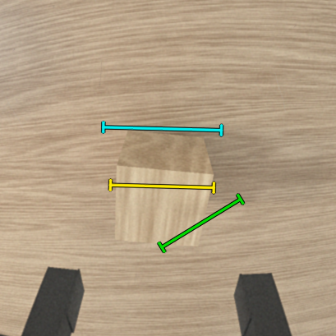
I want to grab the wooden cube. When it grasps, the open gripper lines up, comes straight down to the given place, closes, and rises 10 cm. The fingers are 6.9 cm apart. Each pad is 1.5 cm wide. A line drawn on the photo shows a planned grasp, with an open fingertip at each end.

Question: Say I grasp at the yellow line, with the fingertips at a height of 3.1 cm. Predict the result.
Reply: It's held firmly, and lifts cleanly.
